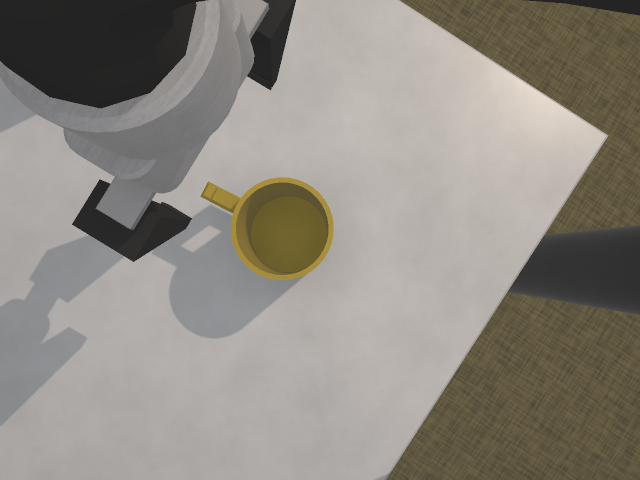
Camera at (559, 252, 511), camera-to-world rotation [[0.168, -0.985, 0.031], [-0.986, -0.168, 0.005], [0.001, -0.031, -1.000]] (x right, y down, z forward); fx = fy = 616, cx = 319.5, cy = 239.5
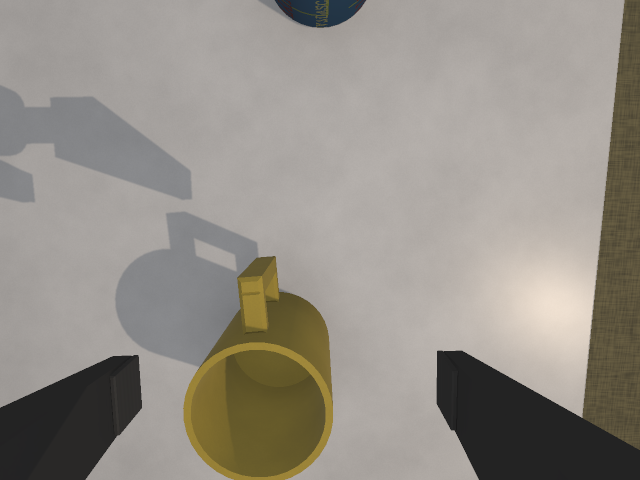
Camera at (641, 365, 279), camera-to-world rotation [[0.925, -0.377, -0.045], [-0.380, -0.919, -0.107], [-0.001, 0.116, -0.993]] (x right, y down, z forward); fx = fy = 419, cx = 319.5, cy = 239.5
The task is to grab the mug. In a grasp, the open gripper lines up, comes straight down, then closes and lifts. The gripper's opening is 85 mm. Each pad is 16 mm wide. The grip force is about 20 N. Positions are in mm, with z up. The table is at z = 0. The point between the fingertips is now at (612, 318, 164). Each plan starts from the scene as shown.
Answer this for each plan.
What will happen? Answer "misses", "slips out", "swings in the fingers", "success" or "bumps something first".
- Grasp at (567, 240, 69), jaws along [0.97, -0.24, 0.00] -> slips out
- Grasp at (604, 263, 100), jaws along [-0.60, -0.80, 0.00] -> misses
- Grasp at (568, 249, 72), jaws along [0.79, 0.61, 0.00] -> bumps something first
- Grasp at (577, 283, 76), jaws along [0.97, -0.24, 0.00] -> success
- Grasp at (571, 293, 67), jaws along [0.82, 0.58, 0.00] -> success
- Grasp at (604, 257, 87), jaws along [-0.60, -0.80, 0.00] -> slips out
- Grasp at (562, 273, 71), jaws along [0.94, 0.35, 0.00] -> bumps something first
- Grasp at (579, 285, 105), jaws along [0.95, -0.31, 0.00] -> misses
